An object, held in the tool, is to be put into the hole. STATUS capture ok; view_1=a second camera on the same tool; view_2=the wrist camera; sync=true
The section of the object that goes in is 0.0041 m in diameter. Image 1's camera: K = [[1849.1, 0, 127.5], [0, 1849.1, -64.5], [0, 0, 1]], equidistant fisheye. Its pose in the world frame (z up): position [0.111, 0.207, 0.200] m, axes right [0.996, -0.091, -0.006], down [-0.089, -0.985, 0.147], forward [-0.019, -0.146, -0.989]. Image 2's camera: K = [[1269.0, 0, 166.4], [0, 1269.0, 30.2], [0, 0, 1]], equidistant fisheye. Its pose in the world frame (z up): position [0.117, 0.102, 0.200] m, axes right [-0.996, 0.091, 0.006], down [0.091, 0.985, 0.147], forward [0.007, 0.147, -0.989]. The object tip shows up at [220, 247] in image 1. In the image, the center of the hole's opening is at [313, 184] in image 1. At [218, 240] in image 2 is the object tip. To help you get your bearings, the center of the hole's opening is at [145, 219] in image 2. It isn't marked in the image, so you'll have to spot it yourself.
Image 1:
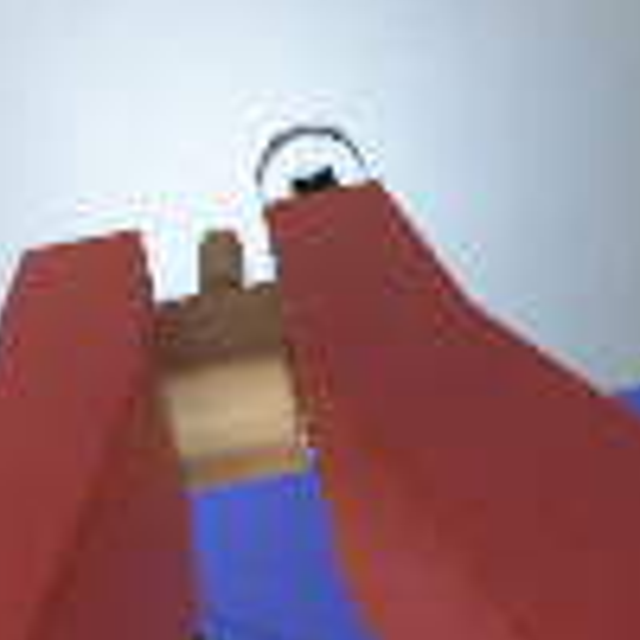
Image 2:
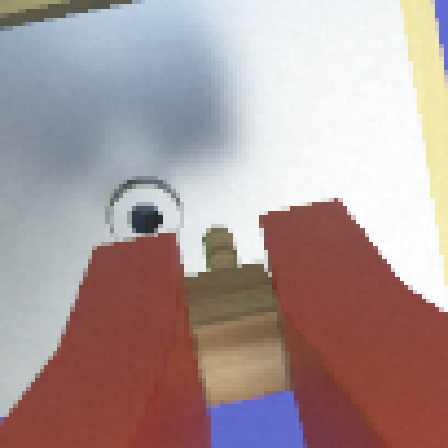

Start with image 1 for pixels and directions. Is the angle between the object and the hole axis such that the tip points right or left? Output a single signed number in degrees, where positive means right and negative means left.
1
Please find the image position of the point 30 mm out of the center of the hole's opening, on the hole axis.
[346, 285]
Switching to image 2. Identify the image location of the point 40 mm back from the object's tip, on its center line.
[242, 359]
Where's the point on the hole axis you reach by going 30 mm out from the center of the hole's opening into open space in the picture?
[142, 291]
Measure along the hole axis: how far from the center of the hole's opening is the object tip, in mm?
15 mm
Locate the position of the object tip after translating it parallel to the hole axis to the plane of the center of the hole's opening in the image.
[213, 208]
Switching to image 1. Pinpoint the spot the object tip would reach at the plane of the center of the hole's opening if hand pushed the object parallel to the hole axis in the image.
[214, 201]
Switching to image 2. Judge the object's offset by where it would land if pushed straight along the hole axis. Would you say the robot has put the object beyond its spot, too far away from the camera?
No
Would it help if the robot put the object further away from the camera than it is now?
Yes
